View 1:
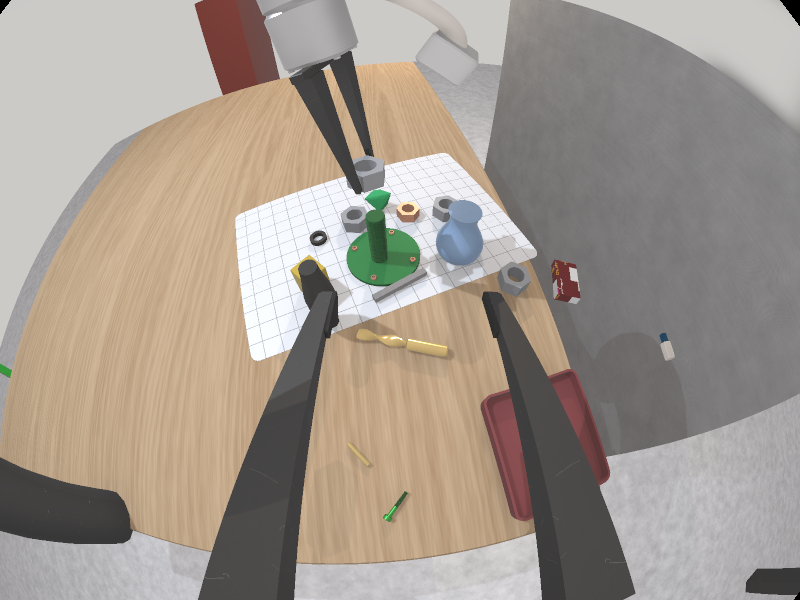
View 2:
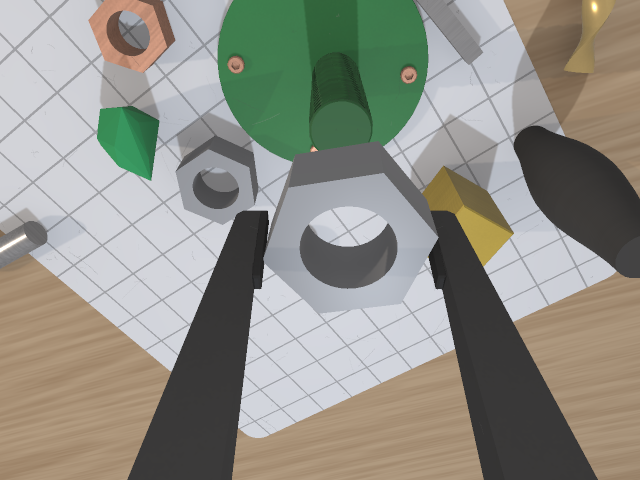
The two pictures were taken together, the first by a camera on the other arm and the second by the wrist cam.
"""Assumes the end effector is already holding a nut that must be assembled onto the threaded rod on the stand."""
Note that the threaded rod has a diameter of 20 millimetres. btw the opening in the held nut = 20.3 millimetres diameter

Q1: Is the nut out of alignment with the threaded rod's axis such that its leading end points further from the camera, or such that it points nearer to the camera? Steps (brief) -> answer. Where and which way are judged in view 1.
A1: If it were straight, the nut would be seen about 54° from end-on
It's seen about 56° from end-on
Its back end leans 56 - 54 = 2° further from the camera, so its leading end points nearer to the camera
Answer: nearer
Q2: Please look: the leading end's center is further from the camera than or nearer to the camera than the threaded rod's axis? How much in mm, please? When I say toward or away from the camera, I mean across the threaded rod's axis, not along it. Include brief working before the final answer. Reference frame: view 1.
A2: View 1: leading end at (366, 181), threaded rod at (375, 215)
View 2: leading end at (347, 210), threaded rod at (341, 131)
Let g be the gap along the axis, d the offset away from view 1's camera, and s the offset to the right in view 1
s ≈ -4.1 mm
In view 1 it looks 32.1 mm out along the axis: 0.74 g + 0.67 d + 0.01 s = 32.1
In view 2 it looks -0.4 mm across the axis (right is positive): -0.98 d - 0.22 s = -0.4
Solving: g = 42.2 mm, d = 1.3 mm
Answer: further, 1.3 mm
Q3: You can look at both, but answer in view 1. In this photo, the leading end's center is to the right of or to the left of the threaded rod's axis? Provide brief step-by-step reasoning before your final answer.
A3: Leading end at (366, 181), threaded rod at (375, 215)
Gap along the axis ≈ 42.3 mm
Pushed straight on, it lands at (370, 214)
Its miss has a component of 4.2 px to the left
Scale that way ≈ 1.01 px/mm
Offset = 4.2 / 1.01 = 4.2 mm
Answer: left
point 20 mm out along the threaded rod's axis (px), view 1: (373, 200)
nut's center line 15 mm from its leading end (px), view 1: (365, 167)
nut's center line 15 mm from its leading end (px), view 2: (348, 244)
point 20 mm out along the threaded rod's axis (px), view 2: (343, 156)
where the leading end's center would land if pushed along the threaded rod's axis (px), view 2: (341, 144)
